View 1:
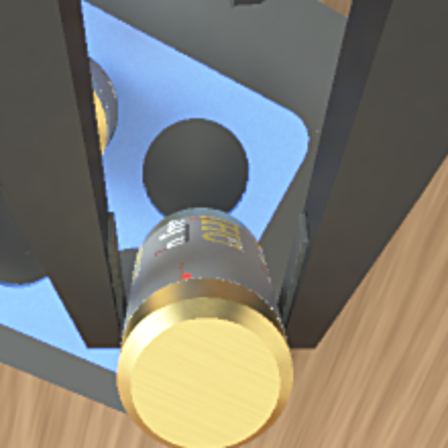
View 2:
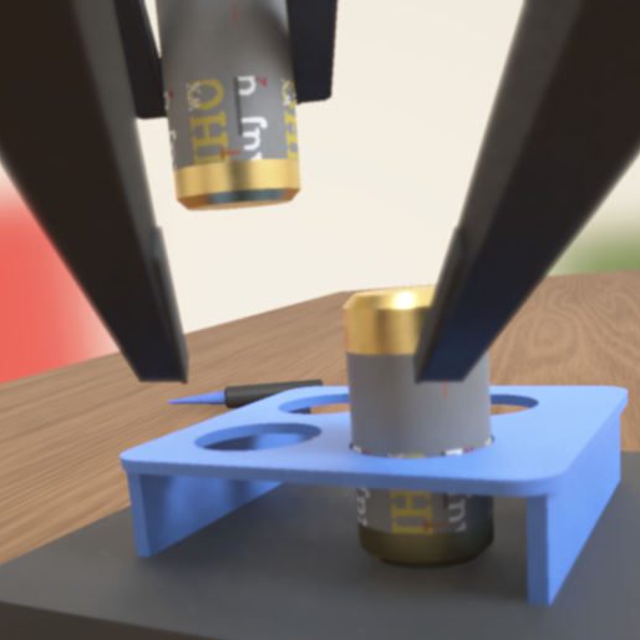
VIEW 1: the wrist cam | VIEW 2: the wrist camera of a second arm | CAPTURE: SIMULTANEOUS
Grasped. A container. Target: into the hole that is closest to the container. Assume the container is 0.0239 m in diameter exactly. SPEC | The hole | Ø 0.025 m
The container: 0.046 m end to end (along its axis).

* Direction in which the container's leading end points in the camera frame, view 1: [0.01, -0.50, 0.86]
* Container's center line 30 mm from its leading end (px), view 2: [224, 36]
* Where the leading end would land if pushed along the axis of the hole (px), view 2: [260, 428]
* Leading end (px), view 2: [239, 205]
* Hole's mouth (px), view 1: [195, 174]

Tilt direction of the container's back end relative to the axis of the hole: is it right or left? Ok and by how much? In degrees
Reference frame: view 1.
0 degrees

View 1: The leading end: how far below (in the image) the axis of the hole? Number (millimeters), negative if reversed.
7
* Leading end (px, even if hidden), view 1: [199, 268]
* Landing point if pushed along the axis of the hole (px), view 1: [195, 205]
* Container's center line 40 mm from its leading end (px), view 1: [204, 366]
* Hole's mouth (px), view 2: [258, 435]
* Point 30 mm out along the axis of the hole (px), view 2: [243, 279]

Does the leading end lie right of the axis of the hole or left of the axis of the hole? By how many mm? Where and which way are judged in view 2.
Right, 1 mm
